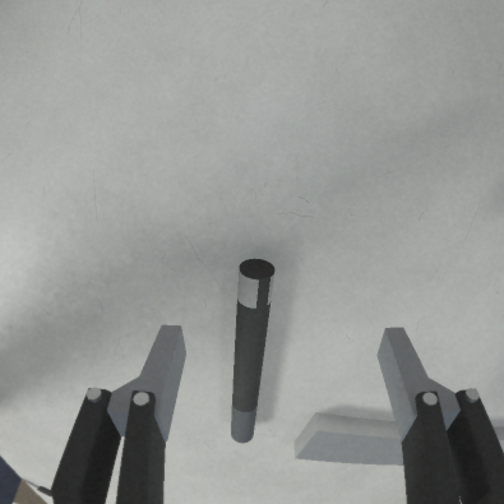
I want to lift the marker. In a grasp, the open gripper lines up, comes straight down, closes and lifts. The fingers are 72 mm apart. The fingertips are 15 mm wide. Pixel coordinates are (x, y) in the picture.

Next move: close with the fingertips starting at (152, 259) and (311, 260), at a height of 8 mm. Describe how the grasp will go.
It's held firmly, and lifts cleanly.
